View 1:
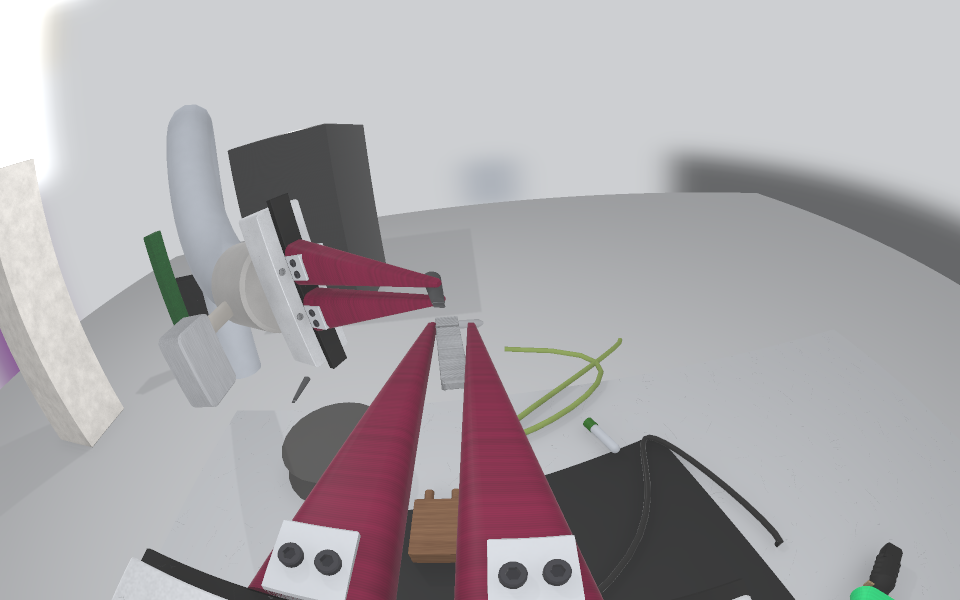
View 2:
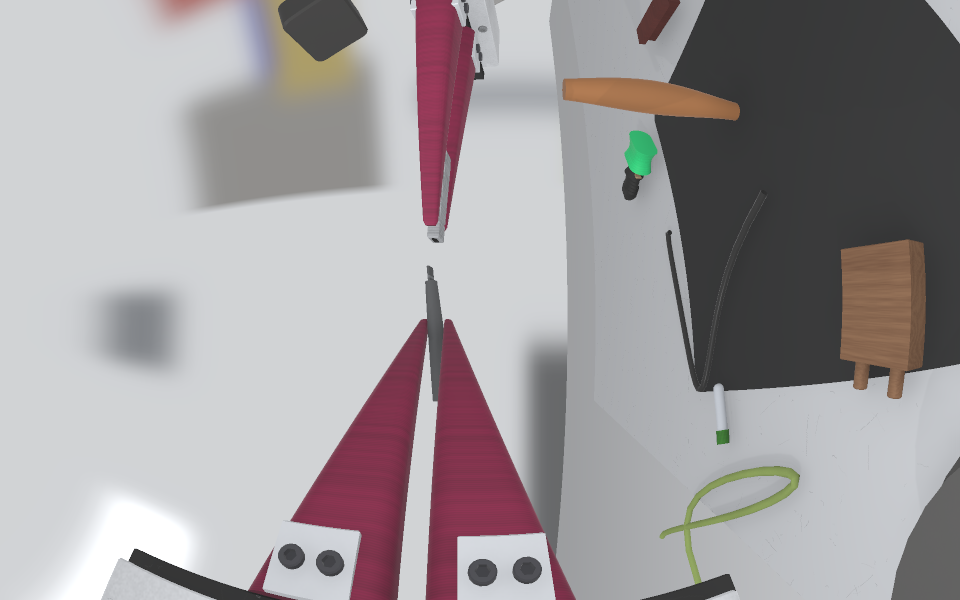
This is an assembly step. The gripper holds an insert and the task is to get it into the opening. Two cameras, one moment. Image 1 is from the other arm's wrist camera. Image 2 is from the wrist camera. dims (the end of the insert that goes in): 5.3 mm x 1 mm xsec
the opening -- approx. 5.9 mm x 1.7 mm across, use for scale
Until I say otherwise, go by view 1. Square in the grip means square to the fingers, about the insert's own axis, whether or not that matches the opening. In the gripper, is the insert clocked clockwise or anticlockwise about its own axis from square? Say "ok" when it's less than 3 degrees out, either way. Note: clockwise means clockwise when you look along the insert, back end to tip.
Anticlockwise
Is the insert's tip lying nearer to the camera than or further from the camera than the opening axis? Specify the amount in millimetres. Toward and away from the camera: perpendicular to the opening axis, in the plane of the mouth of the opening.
0.9 mm nearer
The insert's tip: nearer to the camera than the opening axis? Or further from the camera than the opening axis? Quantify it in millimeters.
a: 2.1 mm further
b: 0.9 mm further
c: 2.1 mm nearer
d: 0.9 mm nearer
d
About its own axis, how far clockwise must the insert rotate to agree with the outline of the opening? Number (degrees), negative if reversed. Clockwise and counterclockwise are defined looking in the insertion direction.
+6
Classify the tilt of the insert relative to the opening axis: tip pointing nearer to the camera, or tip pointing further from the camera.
Nearer
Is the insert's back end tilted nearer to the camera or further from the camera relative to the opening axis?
Further
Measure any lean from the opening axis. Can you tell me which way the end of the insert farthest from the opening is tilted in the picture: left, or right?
Left
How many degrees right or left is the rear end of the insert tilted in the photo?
3° left.
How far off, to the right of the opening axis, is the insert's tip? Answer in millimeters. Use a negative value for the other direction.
-2.1
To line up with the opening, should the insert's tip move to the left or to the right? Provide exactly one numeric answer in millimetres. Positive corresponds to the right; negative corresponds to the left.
+2.1
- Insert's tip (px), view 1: (439, 306)
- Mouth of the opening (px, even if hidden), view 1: (446, 321)
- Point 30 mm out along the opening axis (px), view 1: (441, 289)
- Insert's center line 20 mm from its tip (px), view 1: (436, 294)
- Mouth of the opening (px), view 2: (435, 240)
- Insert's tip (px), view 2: (429, 266)
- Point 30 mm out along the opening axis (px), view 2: (429, 312)
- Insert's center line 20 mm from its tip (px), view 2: (434, 315)
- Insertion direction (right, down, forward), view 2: [0.06, -0.99, 0.12]
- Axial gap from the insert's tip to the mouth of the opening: 11.8 mm
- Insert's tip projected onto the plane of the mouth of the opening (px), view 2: (432, 238)
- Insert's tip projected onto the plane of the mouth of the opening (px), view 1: (441, 320)
